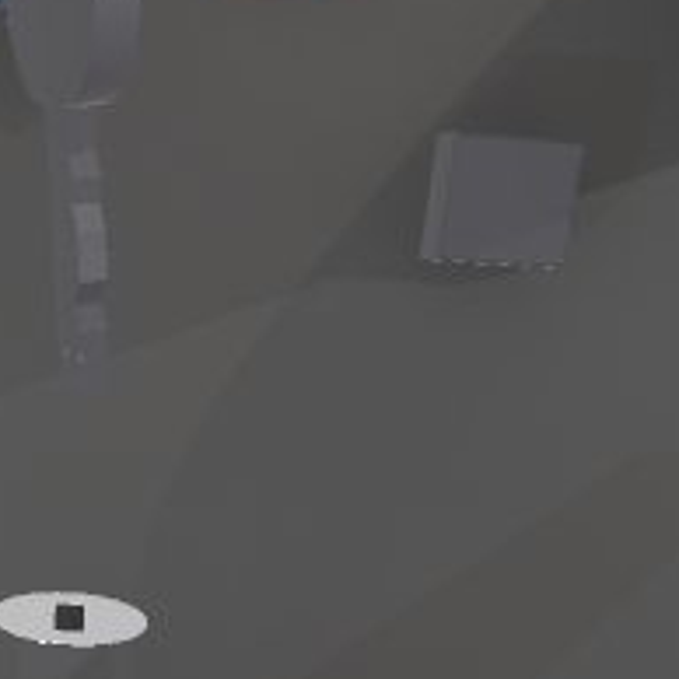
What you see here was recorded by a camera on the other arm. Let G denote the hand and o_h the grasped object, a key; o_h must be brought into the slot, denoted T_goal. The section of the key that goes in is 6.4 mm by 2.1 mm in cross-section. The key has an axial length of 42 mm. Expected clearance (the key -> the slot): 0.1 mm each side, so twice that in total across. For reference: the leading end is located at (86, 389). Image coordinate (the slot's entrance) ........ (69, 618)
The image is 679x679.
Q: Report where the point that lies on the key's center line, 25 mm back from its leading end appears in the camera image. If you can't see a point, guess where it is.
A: (70, 36)

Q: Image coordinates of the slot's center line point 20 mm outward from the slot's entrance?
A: (87, 362)

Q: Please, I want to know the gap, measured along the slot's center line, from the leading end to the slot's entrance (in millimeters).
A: 17.2 mm

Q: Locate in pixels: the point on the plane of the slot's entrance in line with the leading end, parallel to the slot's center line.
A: (70, 602)

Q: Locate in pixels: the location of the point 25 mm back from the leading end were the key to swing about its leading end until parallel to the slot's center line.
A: (111, 36)

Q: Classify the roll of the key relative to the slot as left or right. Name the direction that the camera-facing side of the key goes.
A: Right

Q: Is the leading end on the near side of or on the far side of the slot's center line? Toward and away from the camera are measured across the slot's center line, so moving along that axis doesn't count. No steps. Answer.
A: Far side

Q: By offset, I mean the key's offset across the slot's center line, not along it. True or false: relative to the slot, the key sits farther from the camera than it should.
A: True

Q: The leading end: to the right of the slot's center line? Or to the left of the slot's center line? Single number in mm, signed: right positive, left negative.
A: 0.0

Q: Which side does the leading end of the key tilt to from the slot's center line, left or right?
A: Right

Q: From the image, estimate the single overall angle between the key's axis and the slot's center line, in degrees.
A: 7°
